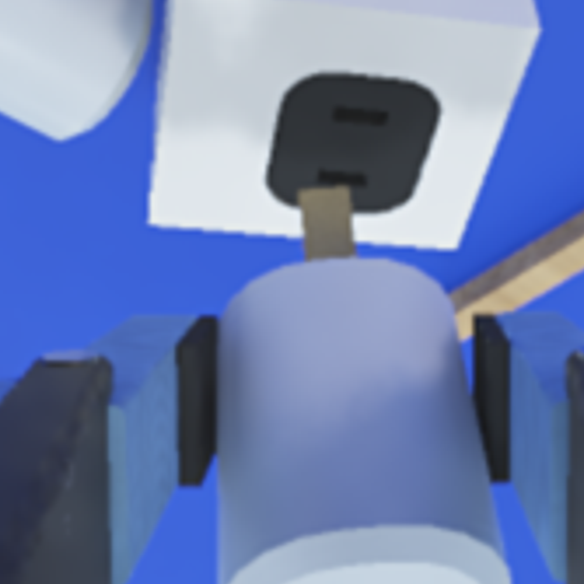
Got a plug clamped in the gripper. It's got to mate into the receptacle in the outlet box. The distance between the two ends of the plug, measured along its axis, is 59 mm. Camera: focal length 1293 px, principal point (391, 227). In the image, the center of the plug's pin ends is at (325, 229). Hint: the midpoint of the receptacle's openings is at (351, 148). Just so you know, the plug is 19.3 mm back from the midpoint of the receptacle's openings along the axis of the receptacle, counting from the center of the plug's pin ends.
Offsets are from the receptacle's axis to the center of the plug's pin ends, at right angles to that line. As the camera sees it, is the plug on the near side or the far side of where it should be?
the near side
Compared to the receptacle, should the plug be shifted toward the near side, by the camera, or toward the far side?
Toward the far side, 5.1 mm.
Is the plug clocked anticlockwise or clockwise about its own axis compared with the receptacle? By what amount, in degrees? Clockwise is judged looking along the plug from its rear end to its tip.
Anticlockwise, 12°
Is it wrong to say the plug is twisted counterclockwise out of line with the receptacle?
No
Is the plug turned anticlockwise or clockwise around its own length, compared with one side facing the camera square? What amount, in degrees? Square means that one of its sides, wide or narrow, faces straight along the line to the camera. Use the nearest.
Clockwise, 3°
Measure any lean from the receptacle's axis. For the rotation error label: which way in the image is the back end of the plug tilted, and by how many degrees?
Right, 2°
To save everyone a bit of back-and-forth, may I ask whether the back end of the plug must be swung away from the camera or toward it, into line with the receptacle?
Away
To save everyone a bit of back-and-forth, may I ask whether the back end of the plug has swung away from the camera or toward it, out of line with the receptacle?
Toward
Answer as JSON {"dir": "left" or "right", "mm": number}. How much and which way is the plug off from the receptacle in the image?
{"dir": "left", "mm": 4.3}
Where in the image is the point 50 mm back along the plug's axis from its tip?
(360, 553)
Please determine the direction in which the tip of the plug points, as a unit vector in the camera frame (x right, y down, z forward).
[-0.11, -0.65, 0.75]
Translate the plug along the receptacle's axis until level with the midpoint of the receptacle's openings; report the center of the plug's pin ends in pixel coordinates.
(319, 125)
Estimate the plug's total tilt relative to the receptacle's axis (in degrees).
8°
